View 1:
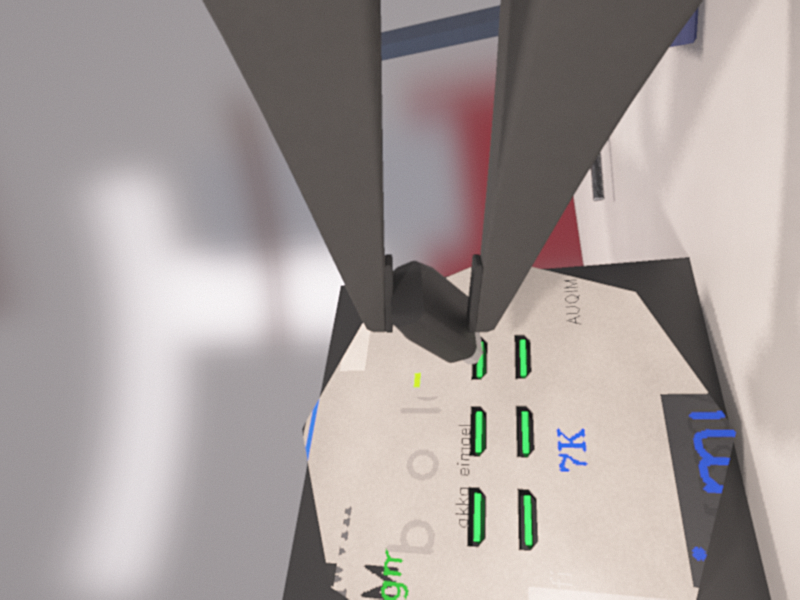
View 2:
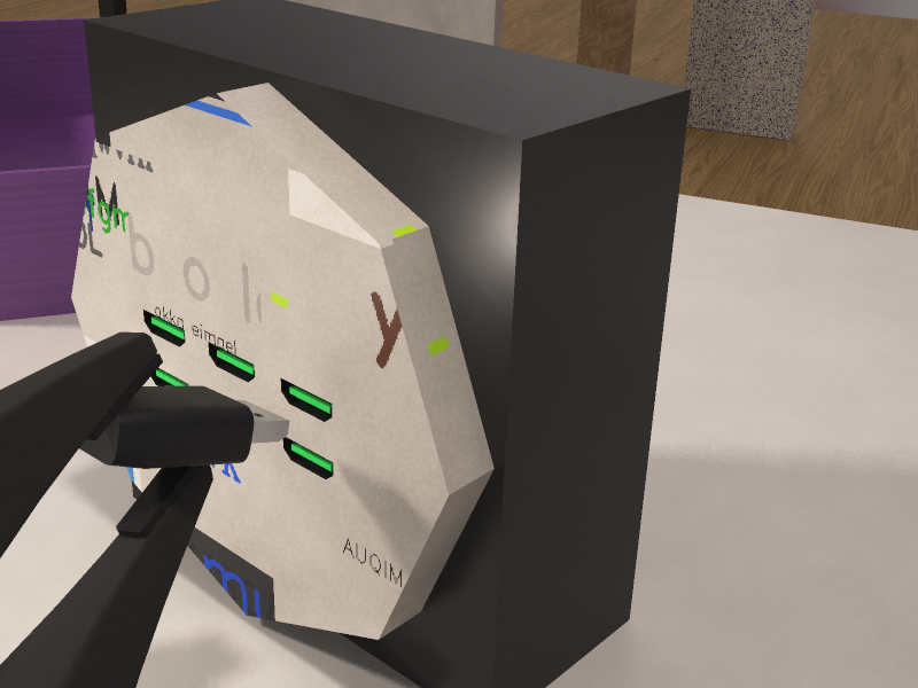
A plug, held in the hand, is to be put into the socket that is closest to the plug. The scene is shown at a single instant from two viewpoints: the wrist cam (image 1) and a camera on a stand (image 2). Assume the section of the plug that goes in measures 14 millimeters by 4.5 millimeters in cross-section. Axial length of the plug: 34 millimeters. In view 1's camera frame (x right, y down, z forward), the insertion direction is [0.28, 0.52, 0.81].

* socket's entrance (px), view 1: (479, 357)
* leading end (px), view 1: (473, 339)
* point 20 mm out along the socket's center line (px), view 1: (467, 325)
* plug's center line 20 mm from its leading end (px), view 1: (437, 314)
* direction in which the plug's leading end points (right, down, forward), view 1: [0.57, 0.38, 0.73]
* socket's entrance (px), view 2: (306, 401)
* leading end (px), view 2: (265, 422)
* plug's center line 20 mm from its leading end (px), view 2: (168, 425)
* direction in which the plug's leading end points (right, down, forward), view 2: [0.70, 0.02, 0.71]
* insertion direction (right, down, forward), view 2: [0.67, -0.31, 0.68]
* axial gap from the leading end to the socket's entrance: 10.3 mm
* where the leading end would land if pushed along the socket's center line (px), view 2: (308, 402)
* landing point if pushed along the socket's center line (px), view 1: (479, 355)

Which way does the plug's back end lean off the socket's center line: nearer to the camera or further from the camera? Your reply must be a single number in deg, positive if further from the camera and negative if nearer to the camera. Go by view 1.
0

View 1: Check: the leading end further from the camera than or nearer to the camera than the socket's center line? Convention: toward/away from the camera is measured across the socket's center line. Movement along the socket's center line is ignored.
further

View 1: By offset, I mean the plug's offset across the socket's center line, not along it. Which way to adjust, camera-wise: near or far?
Near.

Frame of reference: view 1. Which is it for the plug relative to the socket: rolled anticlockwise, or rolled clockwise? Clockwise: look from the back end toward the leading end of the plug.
anticlockwise

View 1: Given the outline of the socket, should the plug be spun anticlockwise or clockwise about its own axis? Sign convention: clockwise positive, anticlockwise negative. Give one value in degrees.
6
